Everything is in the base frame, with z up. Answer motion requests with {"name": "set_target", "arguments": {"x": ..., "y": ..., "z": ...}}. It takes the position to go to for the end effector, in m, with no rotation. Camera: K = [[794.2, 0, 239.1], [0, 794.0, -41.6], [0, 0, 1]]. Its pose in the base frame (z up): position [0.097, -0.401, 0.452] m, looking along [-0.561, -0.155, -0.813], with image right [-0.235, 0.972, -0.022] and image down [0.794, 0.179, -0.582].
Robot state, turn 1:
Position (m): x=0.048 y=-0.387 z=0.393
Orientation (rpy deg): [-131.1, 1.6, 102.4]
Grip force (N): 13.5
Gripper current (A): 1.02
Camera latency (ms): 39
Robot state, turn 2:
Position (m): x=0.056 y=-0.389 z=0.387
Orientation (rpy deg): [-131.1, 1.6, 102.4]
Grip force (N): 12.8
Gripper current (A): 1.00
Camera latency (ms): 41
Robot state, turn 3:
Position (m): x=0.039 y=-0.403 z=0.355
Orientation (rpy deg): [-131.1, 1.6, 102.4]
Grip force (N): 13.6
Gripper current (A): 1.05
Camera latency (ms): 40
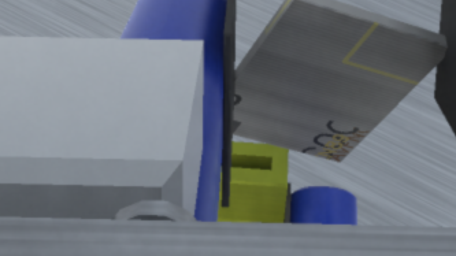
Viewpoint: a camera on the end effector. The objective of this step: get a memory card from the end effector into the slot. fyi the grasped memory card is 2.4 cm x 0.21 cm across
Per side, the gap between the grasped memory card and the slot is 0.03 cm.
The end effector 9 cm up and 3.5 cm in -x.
{"name": "set_target", "arguments": {"x": 0.004, "y": -0.403, "z": 0.445}}
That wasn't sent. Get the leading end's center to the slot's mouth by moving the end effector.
{"name": "set_target", "arguments": {"x": 0.038, "y": -0.416, "z": 0.339}}
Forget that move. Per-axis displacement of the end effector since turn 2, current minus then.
x=-0.017 y=-0.014 z=-0.032
